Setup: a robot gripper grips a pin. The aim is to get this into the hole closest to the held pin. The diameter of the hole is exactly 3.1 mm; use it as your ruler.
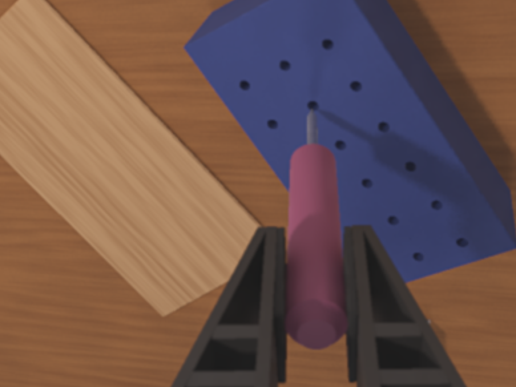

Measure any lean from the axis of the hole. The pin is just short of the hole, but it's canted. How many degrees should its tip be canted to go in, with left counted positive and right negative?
-11°
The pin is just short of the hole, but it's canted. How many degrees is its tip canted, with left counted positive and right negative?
+11°
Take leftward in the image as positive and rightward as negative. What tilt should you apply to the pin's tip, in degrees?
-11°
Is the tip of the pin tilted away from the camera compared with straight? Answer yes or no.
yes
